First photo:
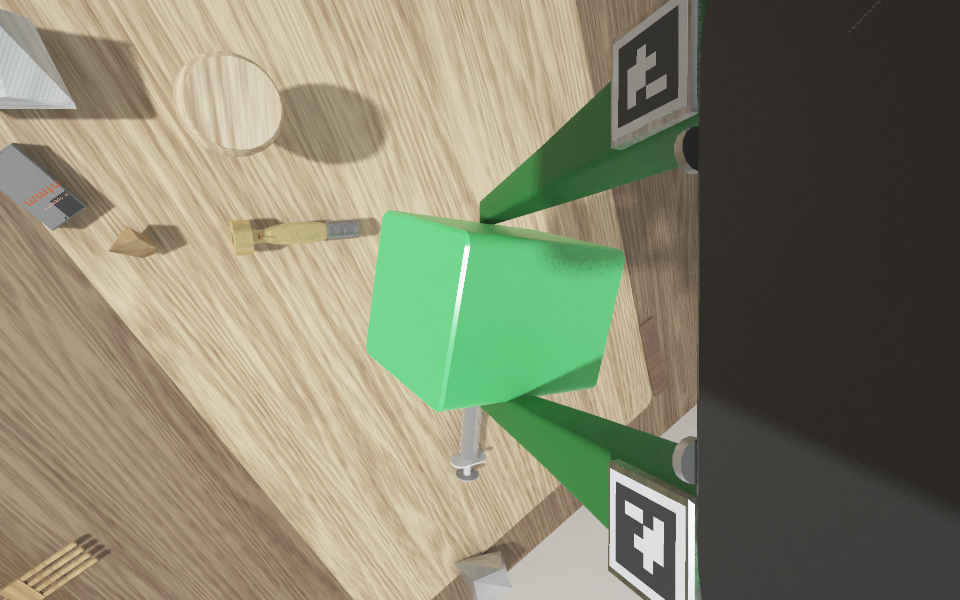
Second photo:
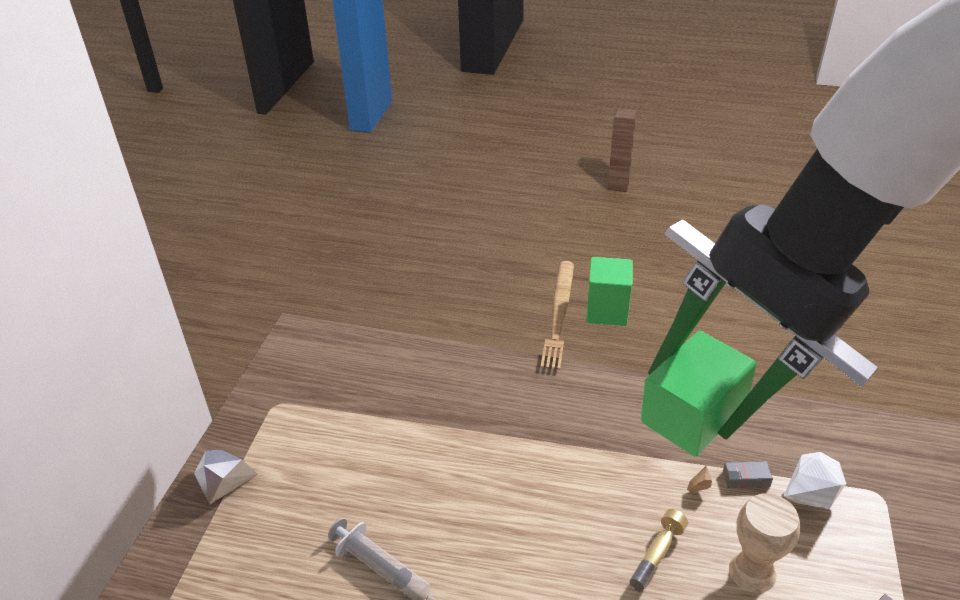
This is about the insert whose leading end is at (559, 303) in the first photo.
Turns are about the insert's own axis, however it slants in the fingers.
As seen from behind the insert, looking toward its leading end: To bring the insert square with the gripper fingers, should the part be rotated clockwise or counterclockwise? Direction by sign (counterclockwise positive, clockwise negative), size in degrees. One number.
15

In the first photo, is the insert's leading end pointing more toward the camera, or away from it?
away

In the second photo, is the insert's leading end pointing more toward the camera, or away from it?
toward

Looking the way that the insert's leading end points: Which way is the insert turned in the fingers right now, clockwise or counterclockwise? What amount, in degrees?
clockwise, 15°
